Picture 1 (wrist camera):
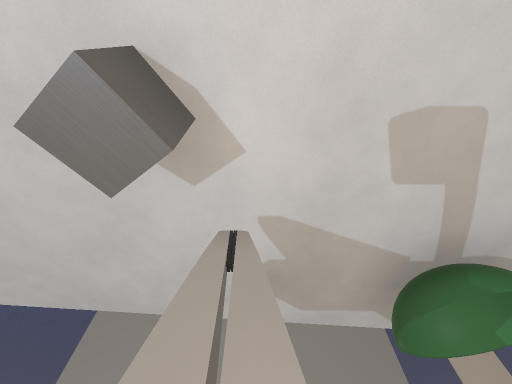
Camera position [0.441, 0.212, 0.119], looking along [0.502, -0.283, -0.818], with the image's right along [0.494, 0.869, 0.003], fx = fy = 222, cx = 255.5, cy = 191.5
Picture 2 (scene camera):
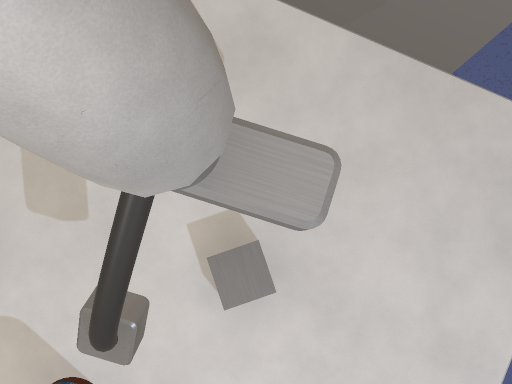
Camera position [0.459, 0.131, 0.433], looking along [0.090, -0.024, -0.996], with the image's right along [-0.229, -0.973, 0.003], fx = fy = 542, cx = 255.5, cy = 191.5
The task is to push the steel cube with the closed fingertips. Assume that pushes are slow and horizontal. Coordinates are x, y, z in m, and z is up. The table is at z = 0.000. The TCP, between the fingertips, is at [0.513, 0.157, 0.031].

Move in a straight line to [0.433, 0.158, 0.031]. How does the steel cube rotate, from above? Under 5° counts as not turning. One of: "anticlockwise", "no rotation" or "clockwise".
anticlockwise

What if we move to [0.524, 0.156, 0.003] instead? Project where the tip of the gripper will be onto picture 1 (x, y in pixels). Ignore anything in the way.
[244, 214]
